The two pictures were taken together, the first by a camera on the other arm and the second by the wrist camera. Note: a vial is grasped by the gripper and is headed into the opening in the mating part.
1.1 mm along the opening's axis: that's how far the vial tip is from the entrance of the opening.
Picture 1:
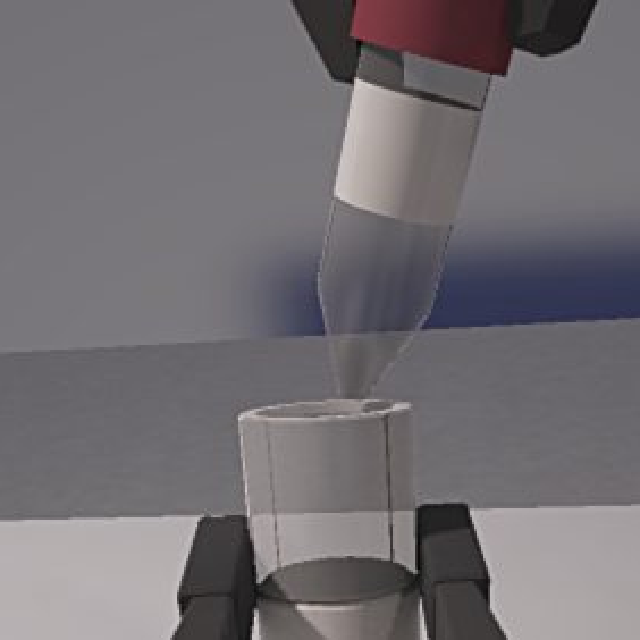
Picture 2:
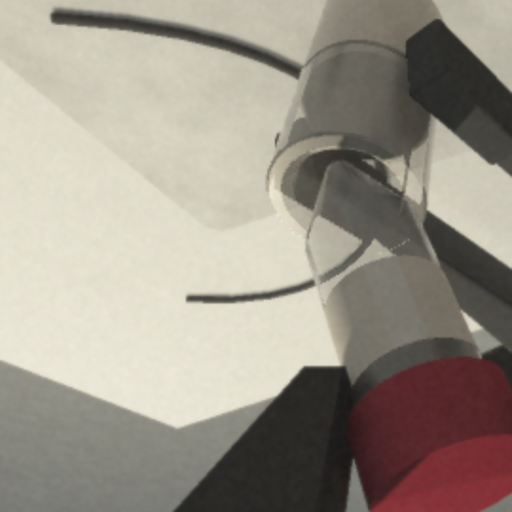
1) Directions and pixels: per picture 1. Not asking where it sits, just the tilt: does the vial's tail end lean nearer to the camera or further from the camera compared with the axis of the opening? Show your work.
If it were straight, the vial would be seen about 85° from end-on
It's seen about 70° from end-on
Its tail end leans 85 - 70 = 15° nearer to the camera, so its tip points further from the camera
Answer: nearer
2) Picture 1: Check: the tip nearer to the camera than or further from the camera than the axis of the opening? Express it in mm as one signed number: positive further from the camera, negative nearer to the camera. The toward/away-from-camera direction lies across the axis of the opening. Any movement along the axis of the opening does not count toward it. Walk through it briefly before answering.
Picture 1: tip at x=352, y=395, opening at x=325, y=408
Picture 2: tip at x=339, y=171, opening at x=347, y=199
Let g be the gap along the axis, d the offset away from picture 1's camera, and s the offset to the right in picture 1
s ≈ 3.6 mm
In picture 1 it looks 1.6 mm out along the axis: 1.0 g + 0.1 d = 1.6
In picture 2 it looks -1.9 mm across the axis (right is positive): -0.82 d + 0.57 s = -1.9
Solving: g = 1.1 mm, d = 4.8 mm
Answer: +4.8
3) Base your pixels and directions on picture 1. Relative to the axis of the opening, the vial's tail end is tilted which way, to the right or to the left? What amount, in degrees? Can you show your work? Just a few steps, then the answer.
Tip at x=352, y=395
30 mm back along its center line: x=405, y=160
If it were straight, that would be at x=338, y=155
The difference has a component of 63.3 px to the right
At about 8.08 px/mm, that's 63.3 / 8.08 = 7.8 mm
Its tail end leans asin(7.8 / 30) = 15° that way, so its tip points to the left
Answer: 15° right
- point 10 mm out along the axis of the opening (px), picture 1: x=320, y=330
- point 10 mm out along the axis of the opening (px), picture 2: x=336, y=247
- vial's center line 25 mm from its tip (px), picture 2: x=388, y=302
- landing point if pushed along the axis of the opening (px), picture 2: x=340, y=166
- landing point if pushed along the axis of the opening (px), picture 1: x=352, y=403
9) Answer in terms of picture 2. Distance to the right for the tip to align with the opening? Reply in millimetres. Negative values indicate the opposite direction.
+2.0
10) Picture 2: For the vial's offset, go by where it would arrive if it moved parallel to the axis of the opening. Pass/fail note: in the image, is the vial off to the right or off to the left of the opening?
Off to the left
